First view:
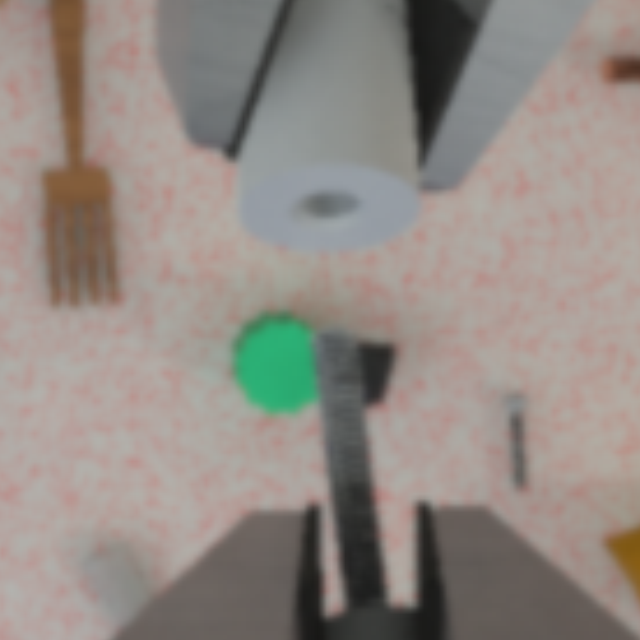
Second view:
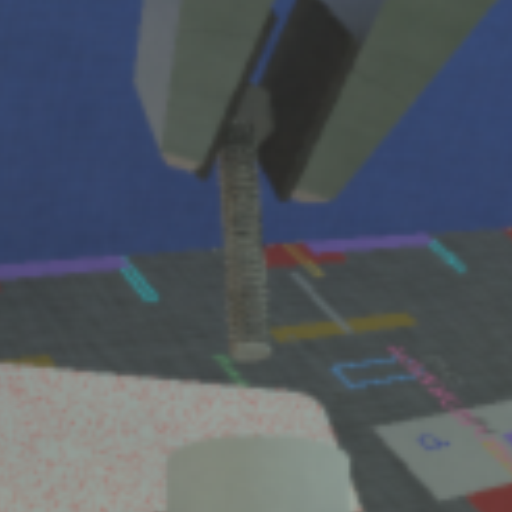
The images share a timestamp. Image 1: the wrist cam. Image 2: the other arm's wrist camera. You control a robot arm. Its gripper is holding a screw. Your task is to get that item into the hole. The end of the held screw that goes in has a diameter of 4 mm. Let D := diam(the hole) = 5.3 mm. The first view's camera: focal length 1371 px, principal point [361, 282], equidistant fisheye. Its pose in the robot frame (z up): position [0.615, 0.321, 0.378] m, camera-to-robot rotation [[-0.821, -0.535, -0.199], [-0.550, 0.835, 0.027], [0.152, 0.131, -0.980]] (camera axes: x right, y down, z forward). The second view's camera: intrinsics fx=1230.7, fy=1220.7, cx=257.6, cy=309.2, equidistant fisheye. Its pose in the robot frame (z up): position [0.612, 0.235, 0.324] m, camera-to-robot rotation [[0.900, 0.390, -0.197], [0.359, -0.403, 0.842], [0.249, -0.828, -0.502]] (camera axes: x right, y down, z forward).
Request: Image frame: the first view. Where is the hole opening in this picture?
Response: [329, 211]

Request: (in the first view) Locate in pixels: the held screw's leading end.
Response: [333, 336]

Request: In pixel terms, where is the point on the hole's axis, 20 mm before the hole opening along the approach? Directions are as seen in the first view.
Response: [339, 428]

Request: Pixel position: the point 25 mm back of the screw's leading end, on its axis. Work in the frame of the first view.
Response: [369, 624]

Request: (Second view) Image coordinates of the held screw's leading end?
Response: [251, 354]

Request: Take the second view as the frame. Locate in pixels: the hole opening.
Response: [258, 463]

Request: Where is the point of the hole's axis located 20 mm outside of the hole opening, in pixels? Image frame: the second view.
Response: [258, 260]

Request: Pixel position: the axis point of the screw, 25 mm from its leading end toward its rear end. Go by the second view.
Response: [235, 124]

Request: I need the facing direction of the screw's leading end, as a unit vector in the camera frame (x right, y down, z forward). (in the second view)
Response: [0.07, 0.92, -0.38]

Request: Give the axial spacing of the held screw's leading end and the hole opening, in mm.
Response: 11.1 mm

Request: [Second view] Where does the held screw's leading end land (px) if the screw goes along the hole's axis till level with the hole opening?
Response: [250, 468]

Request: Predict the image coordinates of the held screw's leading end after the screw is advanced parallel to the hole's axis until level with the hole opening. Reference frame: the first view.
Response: [328, 221]

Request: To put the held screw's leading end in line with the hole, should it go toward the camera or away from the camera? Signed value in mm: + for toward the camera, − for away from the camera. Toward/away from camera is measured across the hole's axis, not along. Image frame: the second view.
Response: +1.7

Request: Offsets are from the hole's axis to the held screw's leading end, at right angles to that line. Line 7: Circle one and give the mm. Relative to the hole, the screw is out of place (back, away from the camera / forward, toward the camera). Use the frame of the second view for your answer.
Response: Back, away from the camera, 1.7 mm

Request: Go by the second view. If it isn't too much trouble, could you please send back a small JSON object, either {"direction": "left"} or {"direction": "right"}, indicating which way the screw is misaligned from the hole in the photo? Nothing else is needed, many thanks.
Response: {"direction": "left"}

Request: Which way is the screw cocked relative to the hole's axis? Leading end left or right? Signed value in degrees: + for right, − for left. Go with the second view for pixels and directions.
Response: +4

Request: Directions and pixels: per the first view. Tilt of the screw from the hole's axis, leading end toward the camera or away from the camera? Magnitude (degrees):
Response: 0 degrees
